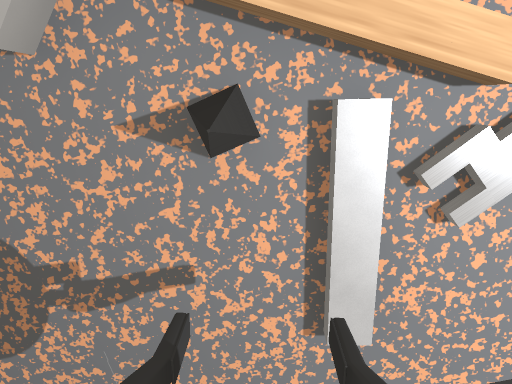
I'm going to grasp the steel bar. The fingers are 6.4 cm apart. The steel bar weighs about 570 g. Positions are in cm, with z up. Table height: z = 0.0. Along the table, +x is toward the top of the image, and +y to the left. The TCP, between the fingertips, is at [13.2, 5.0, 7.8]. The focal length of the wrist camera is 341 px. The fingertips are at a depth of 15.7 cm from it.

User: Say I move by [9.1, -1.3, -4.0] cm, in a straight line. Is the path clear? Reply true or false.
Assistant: false

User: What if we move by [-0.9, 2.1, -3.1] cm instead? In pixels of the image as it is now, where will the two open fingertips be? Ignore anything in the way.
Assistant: [165, 302] and [280, 306]
